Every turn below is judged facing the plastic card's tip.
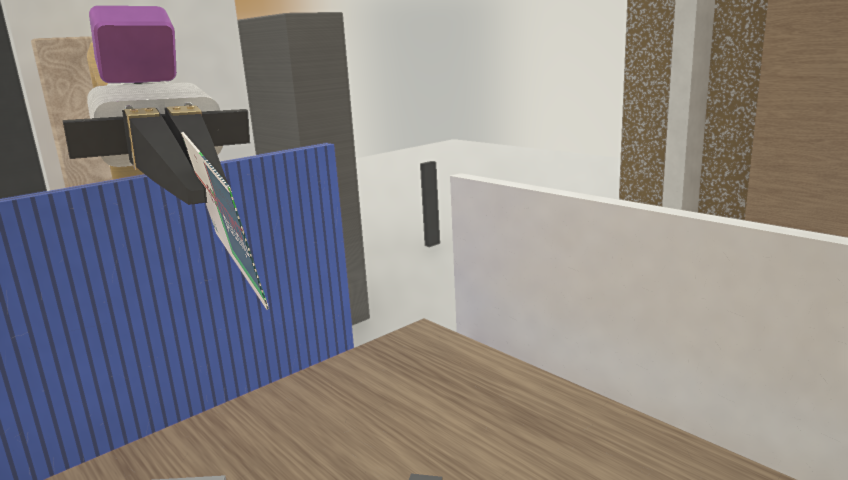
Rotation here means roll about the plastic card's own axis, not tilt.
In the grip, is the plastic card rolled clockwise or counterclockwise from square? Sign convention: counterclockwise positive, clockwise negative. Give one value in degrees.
12
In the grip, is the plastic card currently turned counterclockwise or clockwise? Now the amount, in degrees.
12 degrees counterclockwise
